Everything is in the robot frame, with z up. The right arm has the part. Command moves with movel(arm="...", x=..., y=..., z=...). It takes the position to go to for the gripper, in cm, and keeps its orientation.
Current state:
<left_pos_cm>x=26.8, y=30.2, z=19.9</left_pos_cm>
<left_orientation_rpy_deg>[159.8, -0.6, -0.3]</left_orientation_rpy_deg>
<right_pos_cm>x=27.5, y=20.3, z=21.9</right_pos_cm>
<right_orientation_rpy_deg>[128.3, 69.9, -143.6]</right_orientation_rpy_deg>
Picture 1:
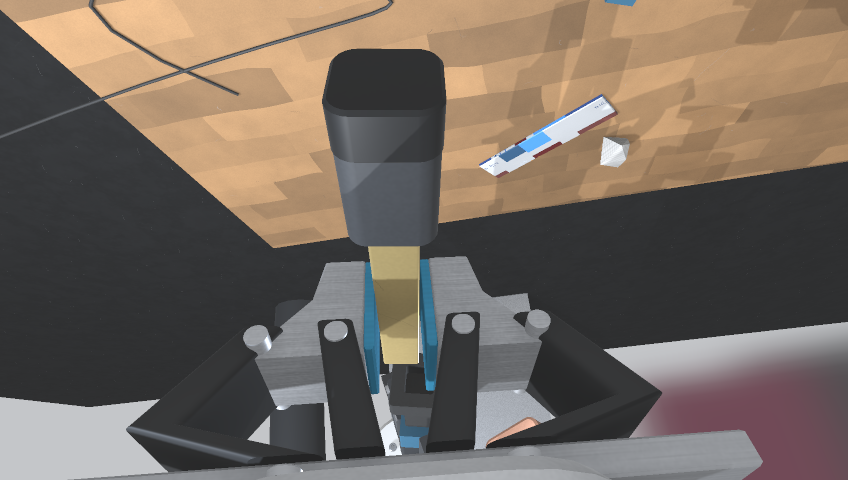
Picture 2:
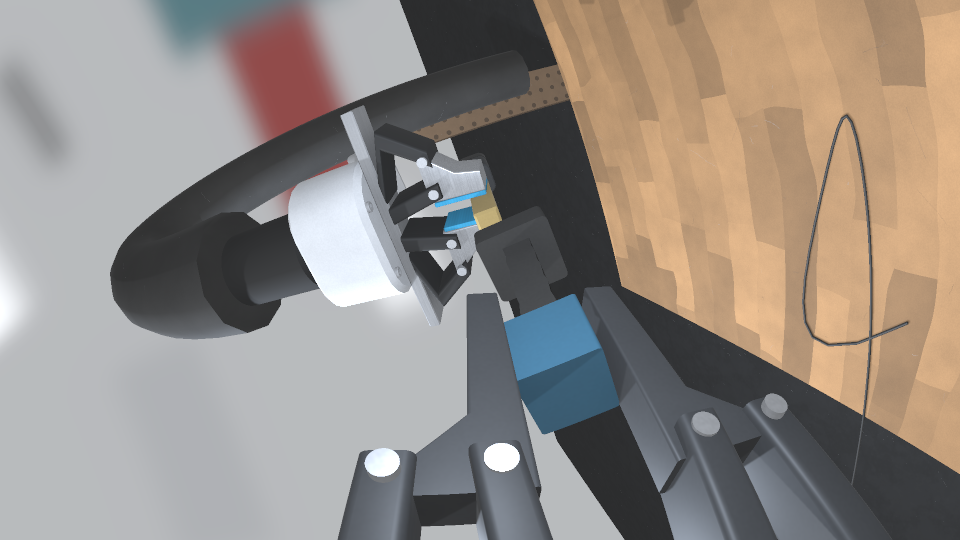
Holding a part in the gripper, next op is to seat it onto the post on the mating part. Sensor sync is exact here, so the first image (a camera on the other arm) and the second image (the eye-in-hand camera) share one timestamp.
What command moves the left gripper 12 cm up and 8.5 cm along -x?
movel(arm="left", x=18.3, y=30.2, z=31.9)
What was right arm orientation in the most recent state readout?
[128.3, 69.9, -143.6]
